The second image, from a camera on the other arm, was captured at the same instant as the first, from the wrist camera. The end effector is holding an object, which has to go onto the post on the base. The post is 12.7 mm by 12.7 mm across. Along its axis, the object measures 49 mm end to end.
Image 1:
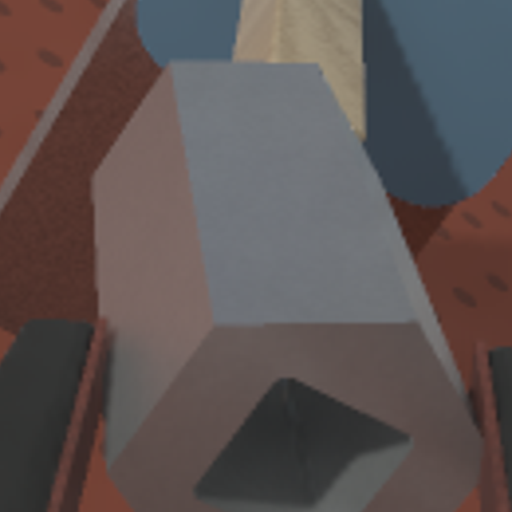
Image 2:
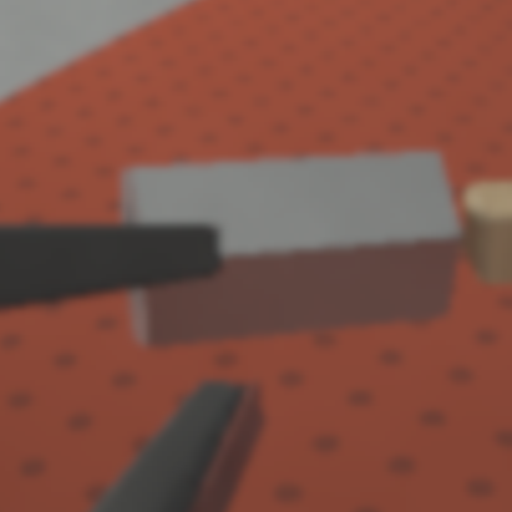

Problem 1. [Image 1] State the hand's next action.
Swing the object's back end 10 degrees left, pivoting on its leading end. Twist it 3 degrees counterclockwise, as seen from its back end. Move the object 5.5 mm right. Then push it straight on.
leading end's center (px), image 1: (236, 174)
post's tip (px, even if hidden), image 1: (289, 158)
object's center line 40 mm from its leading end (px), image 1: (288, 399)
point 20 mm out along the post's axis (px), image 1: (282, 250)
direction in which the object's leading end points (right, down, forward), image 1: [-0.11, -0.42, 0.90]
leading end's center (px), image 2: (426, 233)
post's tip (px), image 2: (469, 235)
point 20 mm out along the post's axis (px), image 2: (348, 244)
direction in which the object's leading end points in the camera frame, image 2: [0.90, -0.07, 0.44]
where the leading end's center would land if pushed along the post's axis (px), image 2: (461, 230)
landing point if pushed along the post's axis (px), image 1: (240, 149)
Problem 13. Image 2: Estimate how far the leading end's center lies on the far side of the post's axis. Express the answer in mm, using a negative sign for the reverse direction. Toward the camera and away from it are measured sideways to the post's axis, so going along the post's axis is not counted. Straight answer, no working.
5.4
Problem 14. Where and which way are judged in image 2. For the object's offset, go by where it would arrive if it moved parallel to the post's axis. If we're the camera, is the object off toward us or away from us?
away from us
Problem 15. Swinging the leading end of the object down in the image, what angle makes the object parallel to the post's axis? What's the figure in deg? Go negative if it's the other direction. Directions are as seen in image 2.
0
